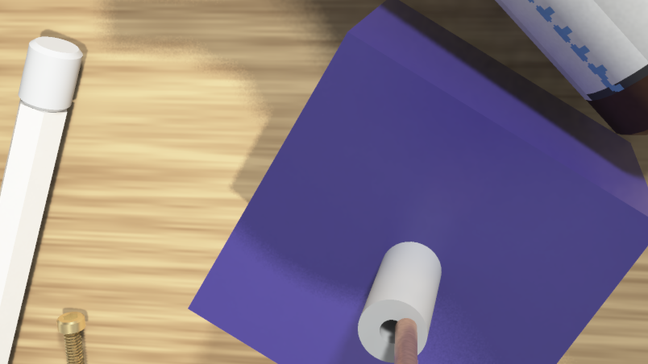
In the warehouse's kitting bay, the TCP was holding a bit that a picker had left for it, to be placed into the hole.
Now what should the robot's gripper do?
Swing the bit's rear end 7° to the left, pivoting on its leading end. Move the bit 1.6 mm to the left and 1.5 mm further from the camera. Then slide it straight in.
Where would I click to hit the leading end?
(406, 326)
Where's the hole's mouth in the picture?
(392, 331)
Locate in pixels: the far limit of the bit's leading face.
(403, 336)
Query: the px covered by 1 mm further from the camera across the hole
6.4
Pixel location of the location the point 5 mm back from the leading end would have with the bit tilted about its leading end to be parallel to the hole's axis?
(401, 344)
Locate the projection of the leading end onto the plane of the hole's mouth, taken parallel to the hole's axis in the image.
(406, 325)
